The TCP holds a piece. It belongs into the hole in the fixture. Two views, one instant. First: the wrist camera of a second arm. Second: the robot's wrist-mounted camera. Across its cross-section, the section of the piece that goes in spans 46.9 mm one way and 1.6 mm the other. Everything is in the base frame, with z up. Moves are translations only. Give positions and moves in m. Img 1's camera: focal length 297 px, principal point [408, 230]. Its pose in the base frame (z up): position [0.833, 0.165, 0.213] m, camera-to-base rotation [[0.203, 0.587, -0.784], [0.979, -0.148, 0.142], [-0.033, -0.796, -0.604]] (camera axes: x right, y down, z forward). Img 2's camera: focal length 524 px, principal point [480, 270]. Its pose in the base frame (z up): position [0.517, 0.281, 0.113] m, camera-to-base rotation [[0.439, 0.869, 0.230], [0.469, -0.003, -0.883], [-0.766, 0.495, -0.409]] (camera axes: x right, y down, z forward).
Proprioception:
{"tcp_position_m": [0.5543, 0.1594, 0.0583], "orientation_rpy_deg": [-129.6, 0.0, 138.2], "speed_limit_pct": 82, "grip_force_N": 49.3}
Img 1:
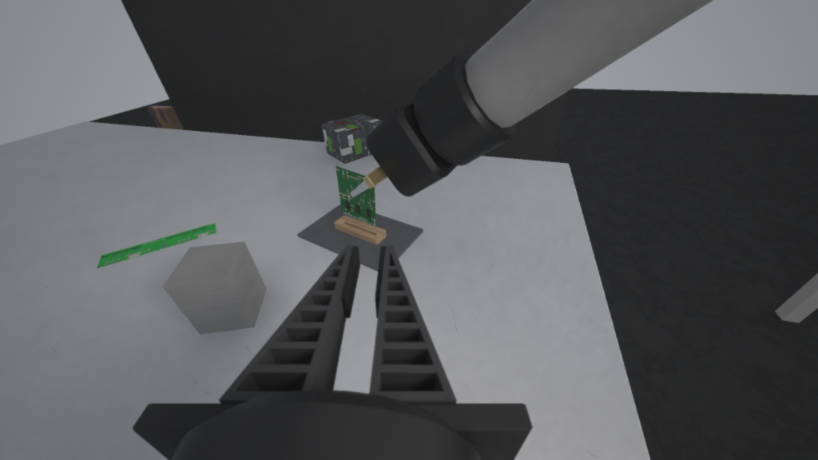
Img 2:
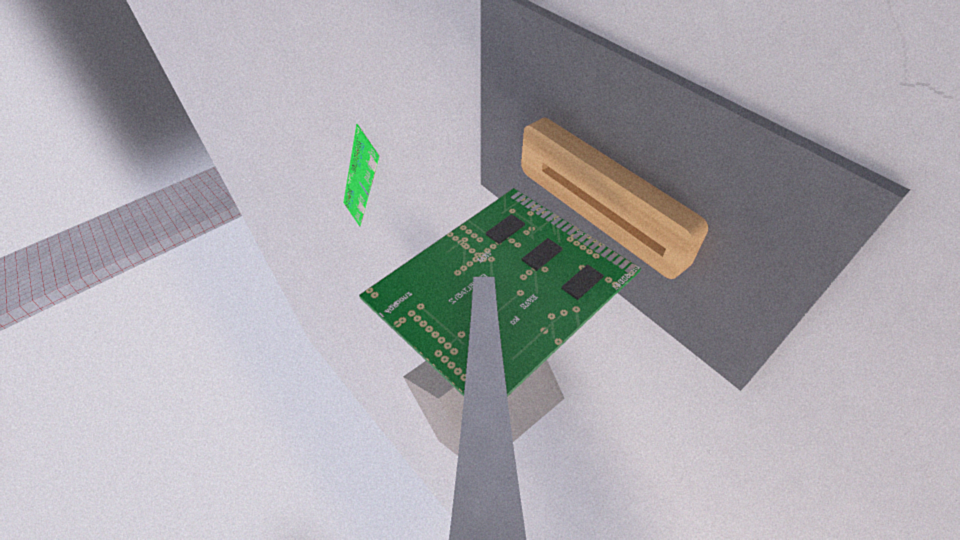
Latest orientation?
[-129.6, 0.0, 138.2]
